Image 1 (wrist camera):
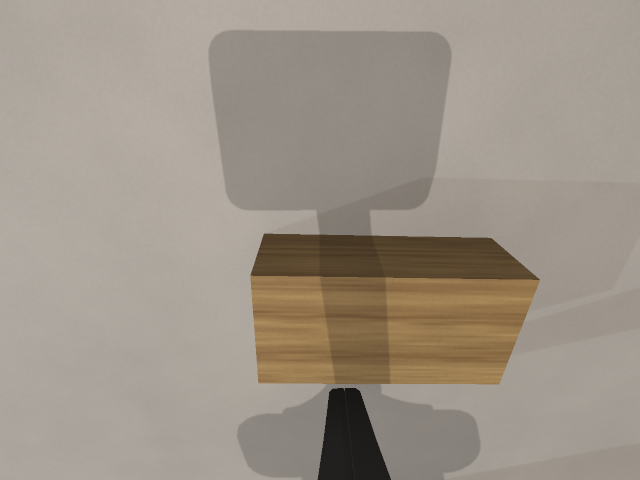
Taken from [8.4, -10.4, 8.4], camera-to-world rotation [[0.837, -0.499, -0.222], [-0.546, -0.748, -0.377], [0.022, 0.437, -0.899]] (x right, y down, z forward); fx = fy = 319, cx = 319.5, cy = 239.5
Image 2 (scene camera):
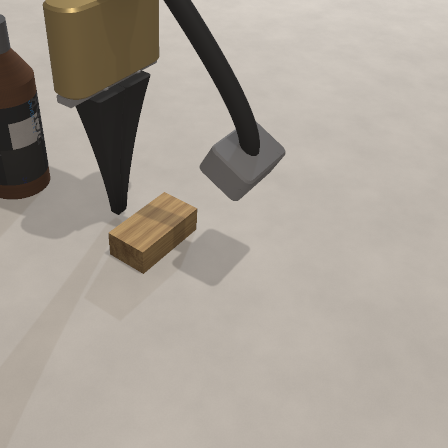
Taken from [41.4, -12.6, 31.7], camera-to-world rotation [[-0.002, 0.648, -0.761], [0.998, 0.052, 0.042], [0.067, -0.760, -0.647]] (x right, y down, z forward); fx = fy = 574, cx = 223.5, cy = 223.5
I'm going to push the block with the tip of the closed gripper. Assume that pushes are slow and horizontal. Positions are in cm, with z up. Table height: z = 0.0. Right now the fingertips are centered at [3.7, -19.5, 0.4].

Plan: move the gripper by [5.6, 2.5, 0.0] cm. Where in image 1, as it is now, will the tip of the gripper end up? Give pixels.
[462, 273]

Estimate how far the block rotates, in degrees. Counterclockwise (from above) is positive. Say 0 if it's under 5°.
37
